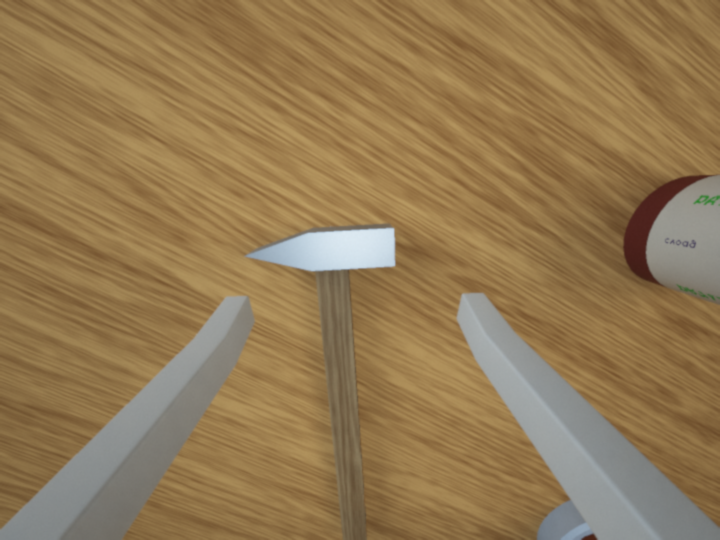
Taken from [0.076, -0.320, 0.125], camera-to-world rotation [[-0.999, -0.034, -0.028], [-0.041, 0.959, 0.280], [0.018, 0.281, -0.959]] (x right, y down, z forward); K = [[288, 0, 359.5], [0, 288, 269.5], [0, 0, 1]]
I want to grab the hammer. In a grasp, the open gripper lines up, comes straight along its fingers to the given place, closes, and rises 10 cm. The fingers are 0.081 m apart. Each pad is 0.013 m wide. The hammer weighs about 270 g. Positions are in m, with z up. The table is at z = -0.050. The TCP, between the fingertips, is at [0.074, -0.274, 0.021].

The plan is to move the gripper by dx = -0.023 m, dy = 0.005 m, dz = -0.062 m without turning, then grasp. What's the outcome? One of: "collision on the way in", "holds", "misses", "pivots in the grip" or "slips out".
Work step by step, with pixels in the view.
Open fingertips: [326, 275] and [460, 273]
Their height above the table: 0.009 m
Way in: a finger hits the hammer at [317, 292].
Answer: collision on the way in
